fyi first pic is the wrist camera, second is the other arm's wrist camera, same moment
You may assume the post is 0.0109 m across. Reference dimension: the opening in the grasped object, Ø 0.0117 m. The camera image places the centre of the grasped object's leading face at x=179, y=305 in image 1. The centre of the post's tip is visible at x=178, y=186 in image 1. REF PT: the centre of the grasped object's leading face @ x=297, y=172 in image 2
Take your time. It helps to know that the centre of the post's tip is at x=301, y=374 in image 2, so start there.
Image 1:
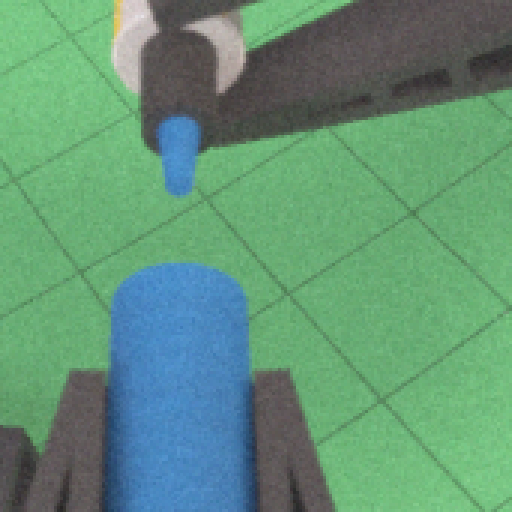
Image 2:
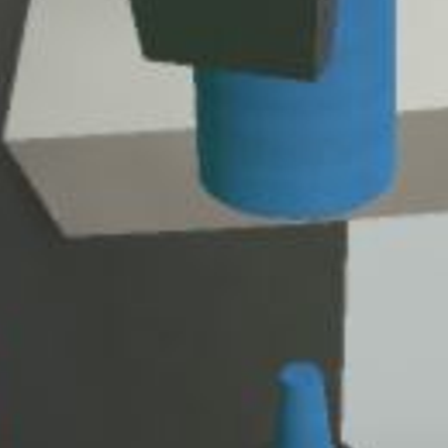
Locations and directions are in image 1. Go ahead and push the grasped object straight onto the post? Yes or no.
Yes. It's lined up and straight, so guide it straight on.
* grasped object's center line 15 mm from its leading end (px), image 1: x=179, y=411
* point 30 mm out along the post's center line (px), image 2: x=294, y=45
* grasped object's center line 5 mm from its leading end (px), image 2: x=295, y=114
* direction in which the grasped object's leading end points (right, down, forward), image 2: [0.01, 0.96, 0.28]
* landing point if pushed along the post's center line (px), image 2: x=301, y=374
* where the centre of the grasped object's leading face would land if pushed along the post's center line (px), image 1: x=178, y=186
